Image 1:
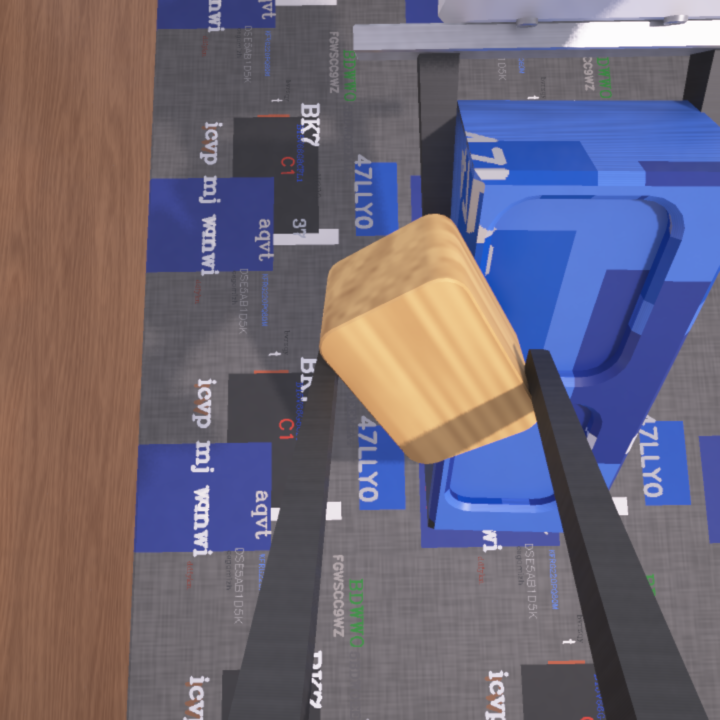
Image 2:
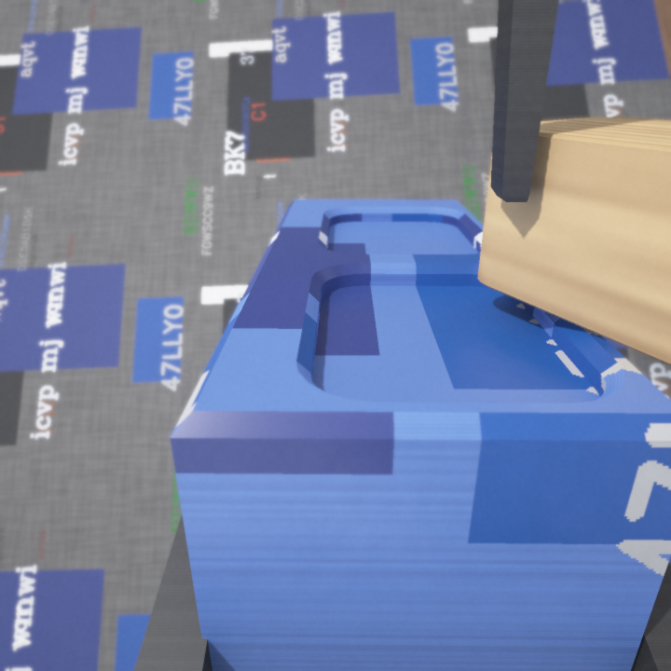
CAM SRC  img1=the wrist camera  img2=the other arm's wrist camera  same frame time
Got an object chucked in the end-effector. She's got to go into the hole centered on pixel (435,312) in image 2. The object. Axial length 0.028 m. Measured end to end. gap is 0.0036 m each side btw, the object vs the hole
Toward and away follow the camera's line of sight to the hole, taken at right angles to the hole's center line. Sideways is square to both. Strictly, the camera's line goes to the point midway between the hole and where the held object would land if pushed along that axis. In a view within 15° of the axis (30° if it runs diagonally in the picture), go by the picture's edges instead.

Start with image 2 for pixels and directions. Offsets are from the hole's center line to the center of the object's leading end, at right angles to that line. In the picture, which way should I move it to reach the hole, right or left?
left
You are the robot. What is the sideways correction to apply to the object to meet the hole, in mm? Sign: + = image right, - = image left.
-31.6 mm
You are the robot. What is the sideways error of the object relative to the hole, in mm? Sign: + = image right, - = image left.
+31.6 mm
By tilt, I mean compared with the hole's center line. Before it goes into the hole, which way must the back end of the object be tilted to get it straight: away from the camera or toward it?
The back end must be tilted 3° away from the camera.
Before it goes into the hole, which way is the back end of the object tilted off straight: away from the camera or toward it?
The back end is tilted 3° toward the camera.
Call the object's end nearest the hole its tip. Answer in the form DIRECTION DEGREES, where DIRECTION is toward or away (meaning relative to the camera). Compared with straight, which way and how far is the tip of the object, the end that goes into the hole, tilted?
away 3
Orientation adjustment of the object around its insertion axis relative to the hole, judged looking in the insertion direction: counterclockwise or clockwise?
clockwise
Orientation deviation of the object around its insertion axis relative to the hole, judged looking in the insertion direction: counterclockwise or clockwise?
counterclockwise
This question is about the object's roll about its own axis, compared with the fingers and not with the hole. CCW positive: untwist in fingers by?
-31°
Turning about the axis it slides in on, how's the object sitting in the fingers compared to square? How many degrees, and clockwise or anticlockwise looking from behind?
31 degrees anticlockwise
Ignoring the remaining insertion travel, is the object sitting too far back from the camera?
Yes.
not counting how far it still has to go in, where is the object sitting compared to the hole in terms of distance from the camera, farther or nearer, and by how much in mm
farther, 14.2 mm
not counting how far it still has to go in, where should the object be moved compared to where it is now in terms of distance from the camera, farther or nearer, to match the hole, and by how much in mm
nearer, 14.2 mm
